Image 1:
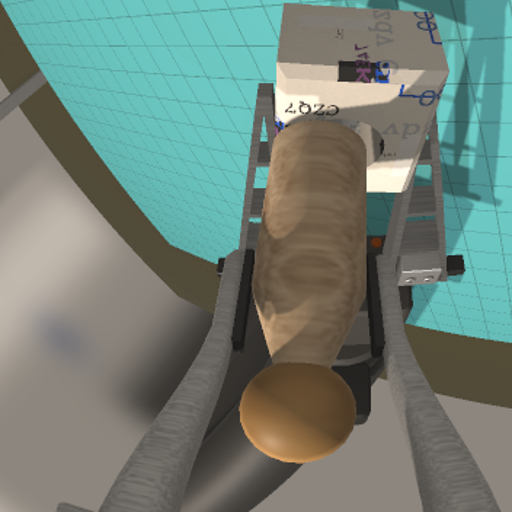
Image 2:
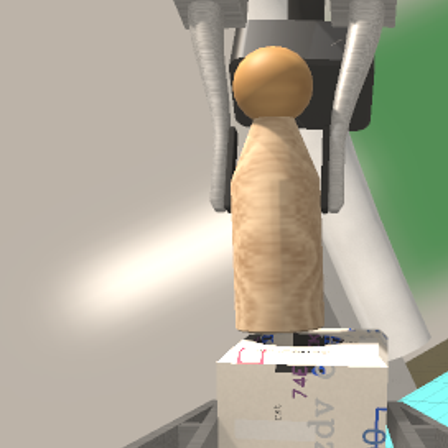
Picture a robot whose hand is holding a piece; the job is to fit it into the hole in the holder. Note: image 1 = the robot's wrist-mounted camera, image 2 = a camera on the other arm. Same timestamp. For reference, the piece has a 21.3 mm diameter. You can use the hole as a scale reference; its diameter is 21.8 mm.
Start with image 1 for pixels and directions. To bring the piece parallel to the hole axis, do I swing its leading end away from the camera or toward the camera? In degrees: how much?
0 degrees
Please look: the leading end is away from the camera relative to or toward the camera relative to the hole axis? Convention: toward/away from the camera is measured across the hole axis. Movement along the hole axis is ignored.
Toward
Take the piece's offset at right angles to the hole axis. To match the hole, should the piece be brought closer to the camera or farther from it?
Farther
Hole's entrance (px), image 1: [338, 148]
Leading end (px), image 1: [319, 148]
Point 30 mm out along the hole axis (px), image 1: [339, 264]
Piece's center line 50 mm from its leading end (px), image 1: [301, 367]
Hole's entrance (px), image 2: [298, 339]
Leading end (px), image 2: [280, 328]
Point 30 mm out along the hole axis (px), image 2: [299, 212]
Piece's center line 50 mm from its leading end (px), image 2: [273, 119]
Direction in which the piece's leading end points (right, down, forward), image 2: [0.03, 0.99, 0.12]
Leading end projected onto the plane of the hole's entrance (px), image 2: [280, 337]
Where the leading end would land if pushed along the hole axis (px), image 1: [319, 140]
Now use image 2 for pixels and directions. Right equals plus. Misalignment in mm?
-4 mm
